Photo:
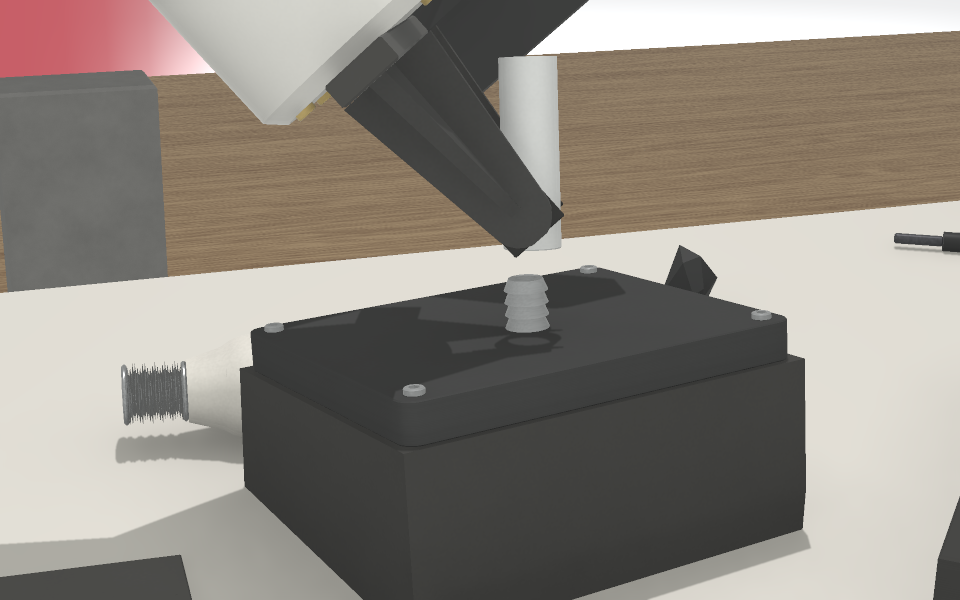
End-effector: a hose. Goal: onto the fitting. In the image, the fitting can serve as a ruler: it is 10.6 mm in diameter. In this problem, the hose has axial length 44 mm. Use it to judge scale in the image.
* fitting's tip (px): [525, 277]
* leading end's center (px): [532, 248]
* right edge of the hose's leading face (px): [561, 247]
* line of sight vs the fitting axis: 78°
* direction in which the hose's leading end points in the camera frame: [0.03, 0.99, 0.12]
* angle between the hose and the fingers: 41°
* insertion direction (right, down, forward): [0.05, 0.97, 0.23]
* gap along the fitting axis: 8.6 mm
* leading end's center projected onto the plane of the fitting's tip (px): [534, 284]
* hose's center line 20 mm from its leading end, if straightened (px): [528, 163]
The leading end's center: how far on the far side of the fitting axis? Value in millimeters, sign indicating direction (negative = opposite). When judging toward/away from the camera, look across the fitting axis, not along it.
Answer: -7.5
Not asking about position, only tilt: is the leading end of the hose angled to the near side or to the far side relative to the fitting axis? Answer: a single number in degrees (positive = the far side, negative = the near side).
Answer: -6
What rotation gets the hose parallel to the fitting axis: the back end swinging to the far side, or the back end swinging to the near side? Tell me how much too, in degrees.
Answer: 6° to the near side
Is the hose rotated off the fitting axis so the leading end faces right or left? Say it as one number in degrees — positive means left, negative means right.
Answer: 1
